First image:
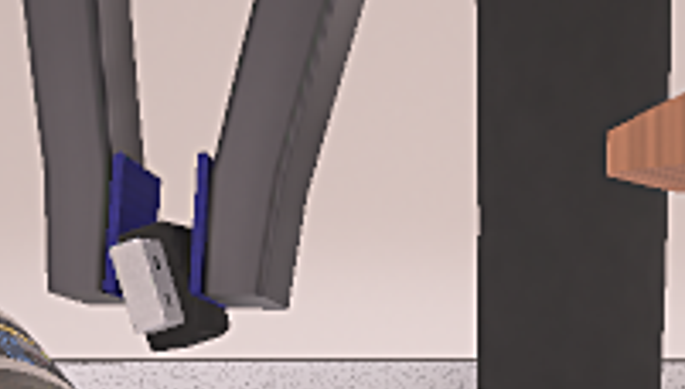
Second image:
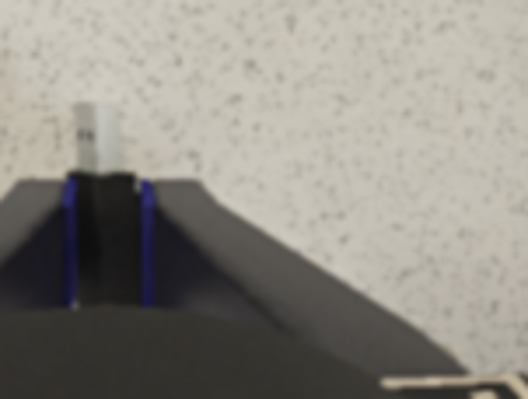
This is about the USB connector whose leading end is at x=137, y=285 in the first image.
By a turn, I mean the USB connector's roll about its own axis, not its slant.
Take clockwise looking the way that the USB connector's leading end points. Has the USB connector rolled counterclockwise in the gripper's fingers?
No
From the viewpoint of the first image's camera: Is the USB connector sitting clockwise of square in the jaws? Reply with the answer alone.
No
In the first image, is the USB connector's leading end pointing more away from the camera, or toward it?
Toward
